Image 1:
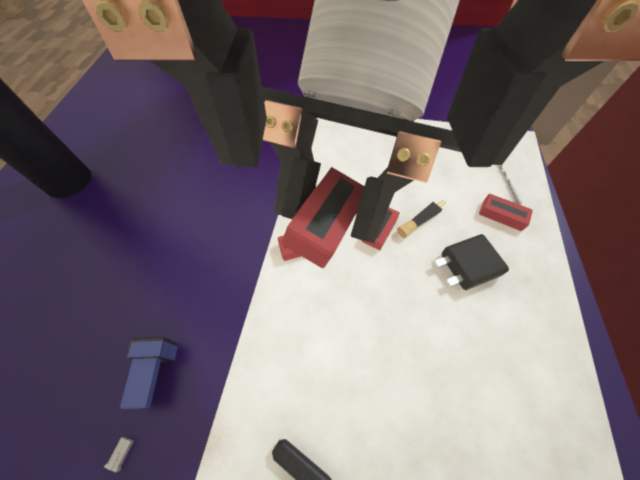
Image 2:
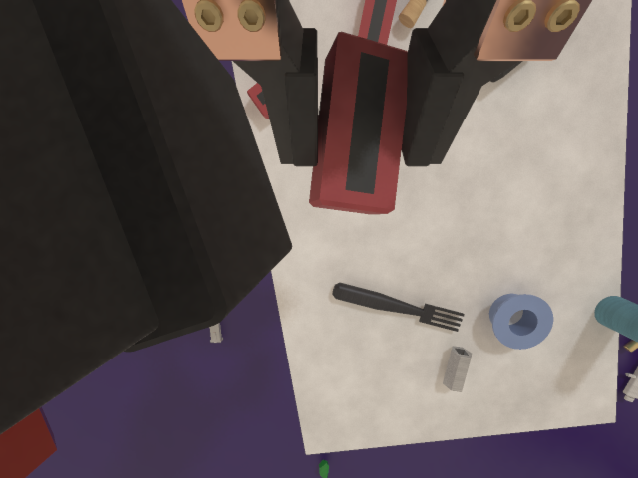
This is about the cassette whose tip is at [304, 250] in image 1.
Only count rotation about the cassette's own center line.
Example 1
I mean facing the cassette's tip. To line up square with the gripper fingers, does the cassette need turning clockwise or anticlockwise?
anticlockwise

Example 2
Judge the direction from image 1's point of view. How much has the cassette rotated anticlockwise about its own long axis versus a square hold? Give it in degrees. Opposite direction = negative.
-15
